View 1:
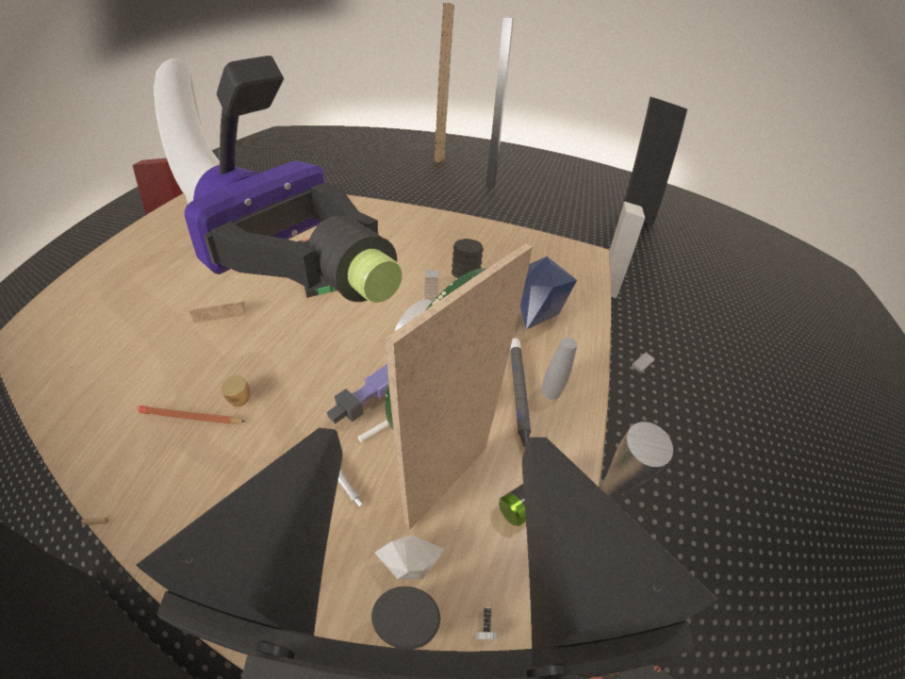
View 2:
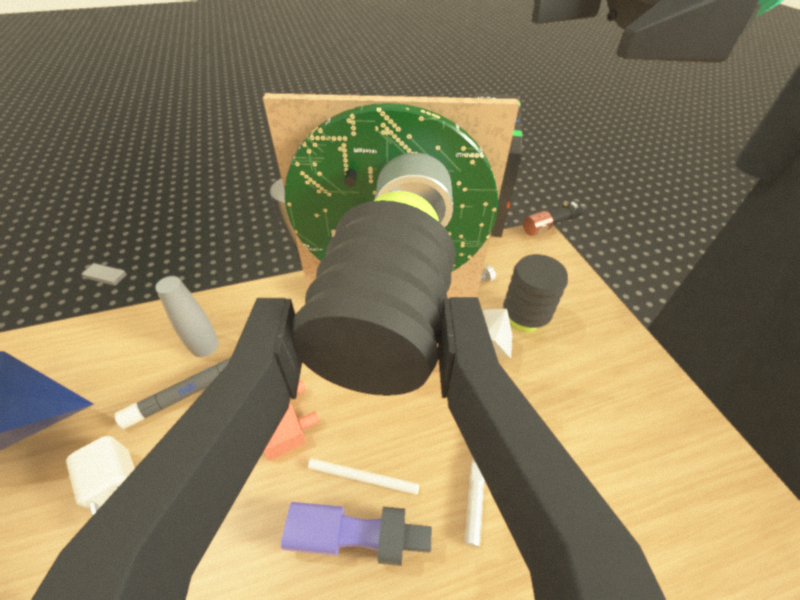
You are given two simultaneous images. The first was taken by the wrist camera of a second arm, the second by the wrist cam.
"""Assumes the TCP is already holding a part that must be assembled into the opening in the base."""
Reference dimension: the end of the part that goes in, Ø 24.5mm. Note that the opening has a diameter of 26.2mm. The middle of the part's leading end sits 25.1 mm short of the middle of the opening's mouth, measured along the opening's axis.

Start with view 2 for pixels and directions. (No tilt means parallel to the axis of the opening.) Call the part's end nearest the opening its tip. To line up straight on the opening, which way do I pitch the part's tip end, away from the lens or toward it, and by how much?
Away from the lens, 2°
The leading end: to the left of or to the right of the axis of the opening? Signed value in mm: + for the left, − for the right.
+3.6
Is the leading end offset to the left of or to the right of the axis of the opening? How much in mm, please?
3.6 mm left
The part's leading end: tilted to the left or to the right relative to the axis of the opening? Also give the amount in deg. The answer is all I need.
10° right
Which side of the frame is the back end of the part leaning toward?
Left
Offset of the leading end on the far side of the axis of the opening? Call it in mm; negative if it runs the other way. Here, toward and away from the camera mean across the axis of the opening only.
-14.1
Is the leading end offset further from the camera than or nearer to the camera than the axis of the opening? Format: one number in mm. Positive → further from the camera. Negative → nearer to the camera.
-14.1
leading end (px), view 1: x=383, y=282
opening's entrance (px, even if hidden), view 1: x=414, y=328
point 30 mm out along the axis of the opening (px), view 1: x=373, y=303
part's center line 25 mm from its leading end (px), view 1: x=359, y=263
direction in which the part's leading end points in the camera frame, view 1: [0.66, 0.52, -0.54]
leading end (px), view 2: x=403, y=220
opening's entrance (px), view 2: x=413, y=210
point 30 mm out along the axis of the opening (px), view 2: x=412, y=260
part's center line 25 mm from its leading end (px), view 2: x=387, y=272
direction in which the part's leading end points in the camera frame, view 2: [0.20, -0.75, 0.63]
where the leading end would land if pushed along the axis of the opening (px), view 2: x=405, y=179
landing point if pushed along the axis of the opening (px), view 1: x=419, y=302
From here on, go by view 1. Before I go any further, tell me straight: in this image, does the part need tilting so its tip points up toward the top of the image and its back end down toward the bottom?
Yes
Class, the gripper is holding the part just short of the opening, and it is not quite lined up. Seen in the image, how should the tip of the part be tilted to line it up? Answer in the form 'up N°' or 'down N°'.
up 6°
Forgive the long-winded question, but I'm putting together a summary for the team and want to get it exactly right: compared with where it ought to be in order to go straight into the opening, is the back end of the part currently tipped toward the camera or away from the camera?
Away
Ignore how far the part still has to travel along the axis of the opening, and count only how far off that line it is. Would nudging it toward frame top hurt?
Yes
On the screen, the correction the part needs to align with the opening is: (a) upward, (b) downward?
(b) downward
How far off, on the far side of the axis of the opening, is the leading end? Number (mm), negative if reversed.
-8.1
